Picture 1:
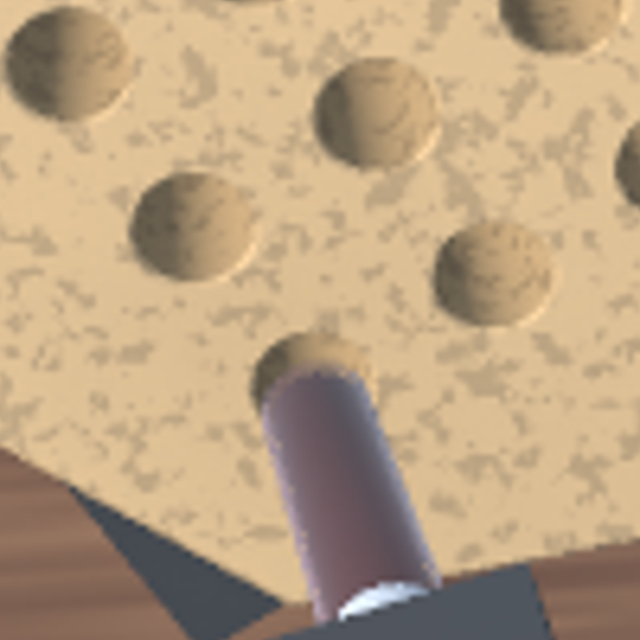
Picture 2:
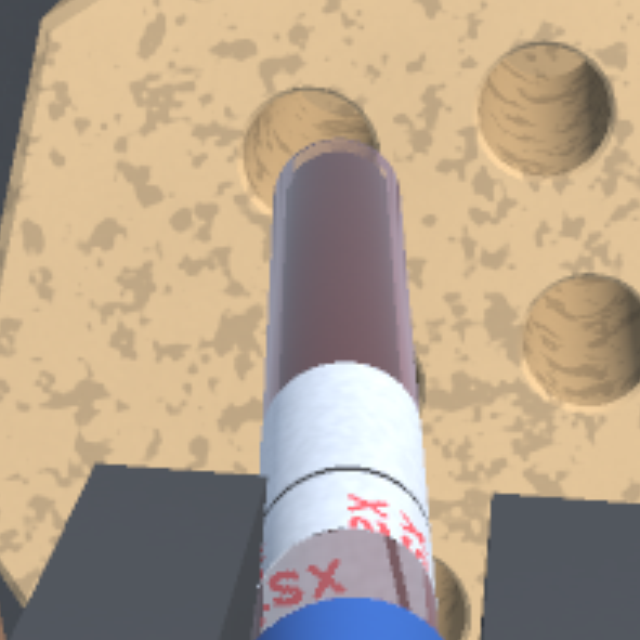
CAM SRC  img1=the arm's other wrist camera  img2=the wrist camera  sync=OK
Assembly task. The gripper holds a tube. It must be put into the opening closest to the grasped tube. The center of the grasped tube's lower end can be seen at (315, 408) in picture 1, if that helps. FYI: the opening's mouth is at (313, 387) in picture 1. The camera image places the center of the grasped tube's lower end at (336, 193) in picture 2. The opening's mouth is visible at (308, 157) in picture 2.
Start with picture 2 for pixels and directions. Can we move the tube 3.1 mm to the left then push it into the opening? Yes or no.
No. Swing the tube's tail end 7° to the left and 4° toward the viewer, pivoting on its tip. Then make that move, and guide it straight in.
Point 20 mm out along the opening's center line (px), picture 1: (334, 518)
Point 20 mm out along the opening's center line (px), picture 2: (280, 230)
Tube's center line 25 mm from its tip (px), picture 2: (339, 334)
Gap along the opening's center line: 8.3 mm
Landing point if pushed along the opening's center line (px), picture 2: (346, 165)
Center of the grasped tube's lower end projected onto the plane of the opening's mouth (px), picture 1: (307, 357)
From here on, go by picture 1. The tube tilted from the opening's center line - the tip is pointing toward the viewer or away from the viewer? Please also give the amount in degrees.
7° away
